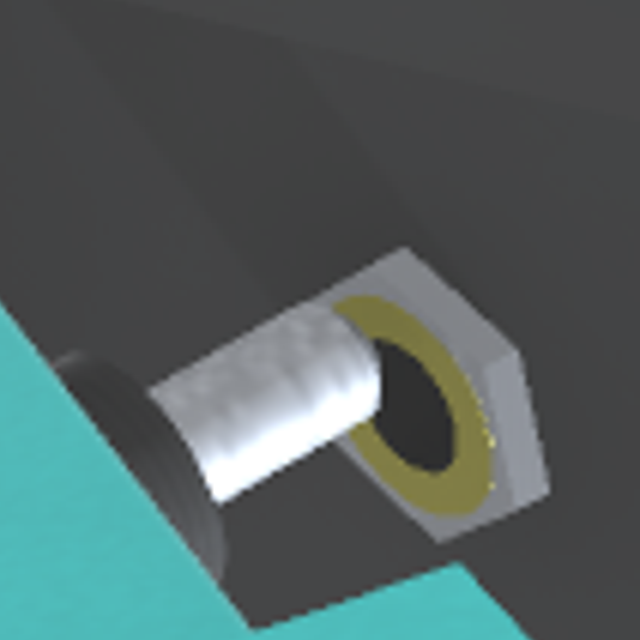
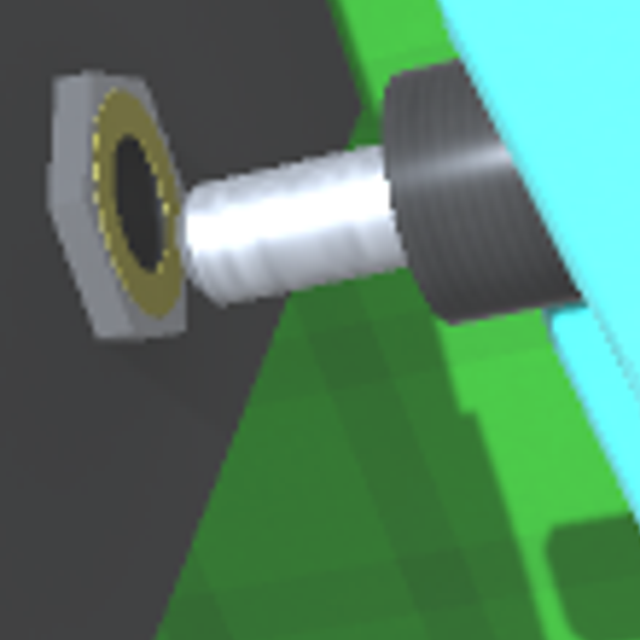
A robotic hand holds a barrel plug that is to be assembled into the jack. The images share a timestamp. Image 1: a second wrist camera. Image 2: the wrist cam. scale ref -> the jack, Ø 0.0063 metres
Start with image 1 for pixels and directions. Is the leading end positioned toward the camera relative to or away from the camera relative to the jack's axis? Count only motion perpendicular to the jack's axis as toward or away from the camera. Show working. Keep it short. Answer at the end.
Image 1: leading end at (348, 351), jack at (405, 406)
Image 2: leading end at (194, 248), jack at (139, 203)
Let g be the gap along the axis, d the offset away from image 1's camera, and s the offset downward in image 1
s ≈ -3.1 mm
In image 1 it looks 0.8 mm out along the axis: 0.87 g + 0.49 d + 0.01 s = 0.8
In image 2 it looks 2.4 mm across the axis (down is positive): -0.82 d - 0.57 s = 2.4
Solving: g = 1.4 mm, d = -0.8 mm
Answer: toward
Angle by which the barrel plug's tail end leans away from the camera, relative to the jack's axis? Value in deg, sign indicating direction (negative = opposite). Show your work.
If it were straight, the barrel plug would be seen about 61° from end-on
It's seen about 62° from end-on
Its tail end leans 62 - 61 = 1° away from the camera, so its leading end points toward the camera
Answer: 1
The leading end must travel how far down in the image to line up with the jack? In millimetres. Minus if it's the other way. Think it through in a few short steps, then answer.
Leading end at (348, 351), jack at (405, 406)
Gap along the axis ≈ 1.4 mm
Pushed straight in, it lands at (376, 337)
Its miss has a component of 74.7 px up in the image
Scale that way ≈ 24.08 px/mm
Offset = 74.7 / 24.08 = 3.1 mm
Answer: 3.1
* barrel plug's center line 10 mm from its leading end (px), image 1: (153, 463)
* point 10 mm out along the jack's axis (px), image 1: (209, 511)
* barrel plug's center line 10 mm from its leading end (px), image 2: (406, 202)
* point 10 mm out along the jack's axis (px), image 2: (353, 163)
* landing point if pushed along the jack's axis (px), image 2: (164, 253)
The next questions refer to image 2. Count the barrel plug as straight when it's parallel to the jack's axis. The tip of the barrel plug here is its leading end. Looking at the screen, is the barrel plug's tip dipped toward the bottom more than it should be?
Yes
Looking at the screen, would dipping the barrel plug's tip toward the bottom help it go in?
No
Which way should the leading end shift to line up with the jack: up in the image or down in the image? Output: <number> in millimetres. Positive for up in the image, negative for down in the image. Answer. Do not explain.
2.4
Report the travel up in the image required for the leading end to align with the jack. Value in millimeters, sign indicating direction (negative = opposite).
2.4
